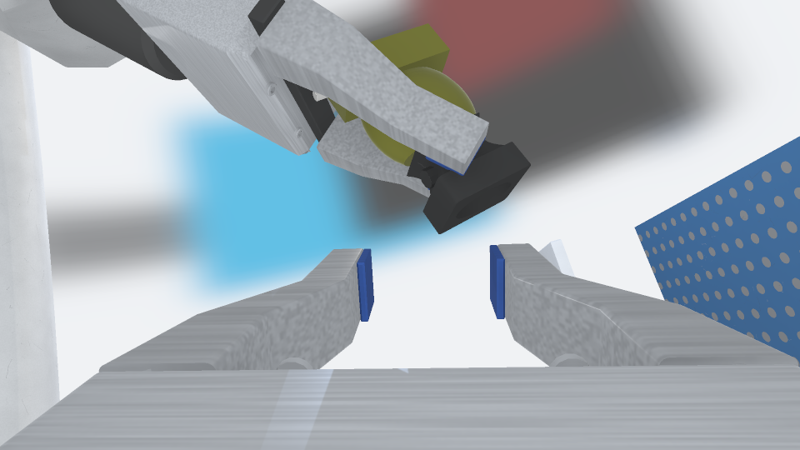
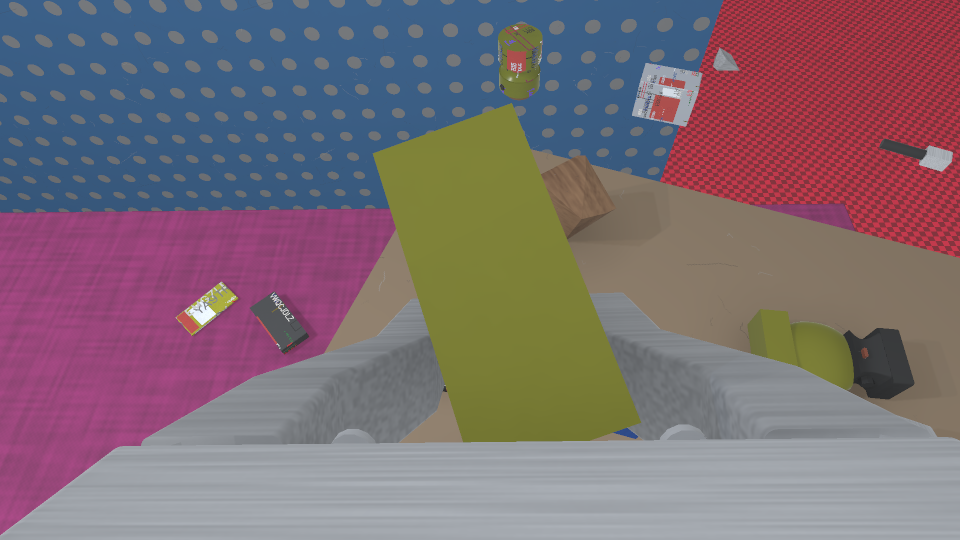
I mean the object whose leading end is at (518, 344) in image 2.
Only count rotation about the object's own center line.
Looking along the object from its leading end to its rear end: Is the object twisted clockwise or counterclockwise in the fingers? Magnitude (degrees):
clockwise, 17.9°
